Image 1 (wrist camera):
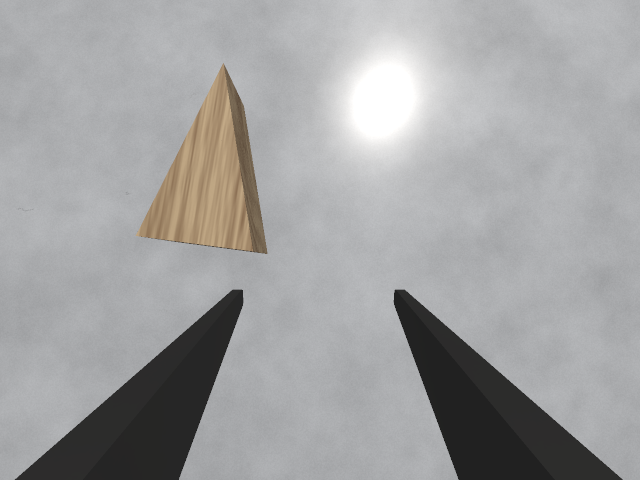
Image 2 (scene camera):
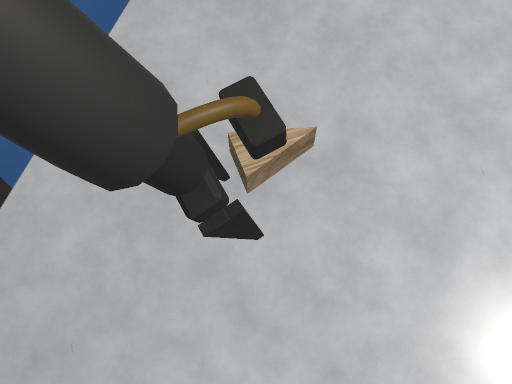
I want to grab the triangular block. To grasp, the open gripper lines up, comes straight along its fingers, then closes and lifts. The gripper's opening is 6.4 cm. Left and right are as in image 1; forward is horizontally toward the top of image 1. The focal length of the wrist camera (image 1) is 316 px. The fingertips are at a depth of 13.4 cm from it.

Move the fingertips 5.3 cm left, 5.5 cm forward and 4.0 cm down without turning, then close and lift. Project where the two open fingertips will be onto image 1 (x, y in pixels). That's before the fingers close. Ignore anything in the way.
[166, 189] and [280, 190]

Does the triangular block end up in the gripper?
Yes
